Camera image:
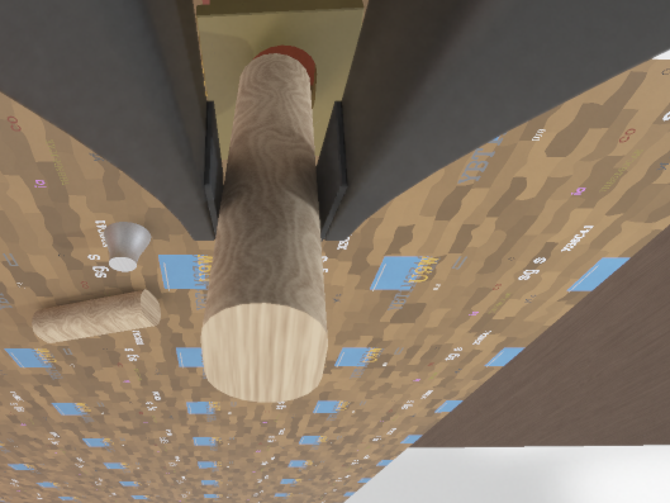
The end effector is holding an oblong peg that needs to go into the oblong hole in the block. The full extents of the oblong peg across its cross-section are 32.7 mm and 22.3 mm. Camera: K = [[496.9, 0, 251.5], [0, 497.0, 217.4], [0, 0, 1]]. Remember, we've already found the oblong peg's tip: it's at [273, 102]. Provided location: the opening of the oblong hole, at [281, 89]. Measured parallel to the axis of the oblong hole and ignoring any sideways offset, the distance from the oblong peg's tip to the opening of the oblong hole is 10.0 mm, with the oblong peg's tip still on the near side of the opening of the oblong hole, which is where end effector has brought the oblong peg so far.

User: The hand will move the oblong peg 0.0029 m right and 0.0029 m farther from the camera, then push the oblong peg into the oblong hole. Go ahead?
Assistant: Not yet. Tilt the oblong peg's back end 3° right and 10° farther from the camera, pivoting on its leading end. Turn it 2° counterclockwise, as seen from its back end. Then make that move, and slide it straight in.

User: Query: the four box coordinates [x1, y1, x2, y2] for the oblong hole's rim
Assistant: [246, 45, 316, 126]

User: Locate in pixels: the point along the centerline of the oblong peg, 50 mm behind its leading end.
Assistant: [269, 206]

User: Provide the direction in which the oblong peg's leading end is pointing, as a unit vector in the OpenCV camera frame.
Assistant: [0.05, -0.68, 0.73]

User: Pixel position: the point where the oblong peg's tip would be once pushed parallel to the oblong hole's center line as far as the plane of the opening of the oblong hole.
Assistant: [272, 83]
